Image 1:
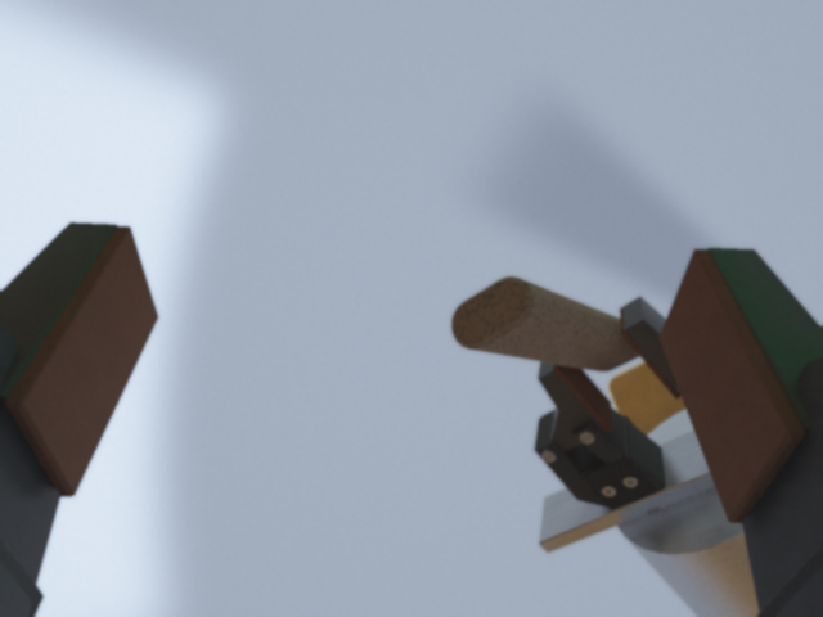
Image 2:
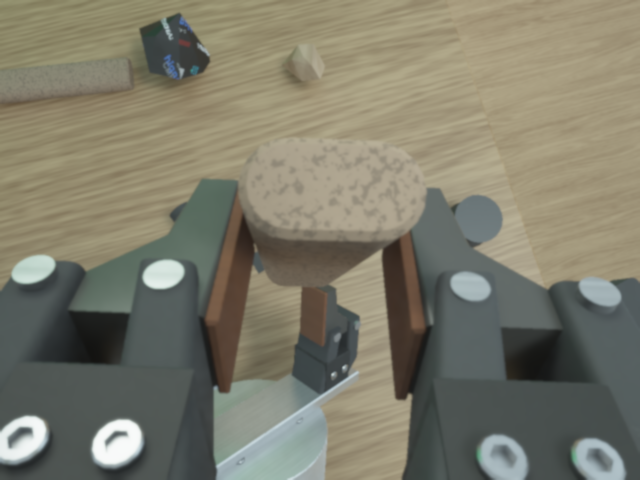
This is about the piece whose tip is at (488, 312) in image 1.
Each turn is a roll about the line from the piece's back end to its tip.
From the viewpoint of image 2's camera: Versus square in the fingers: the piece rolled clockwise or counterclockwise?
Counterclockwise

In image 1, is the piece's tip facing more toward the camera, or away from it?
Toward
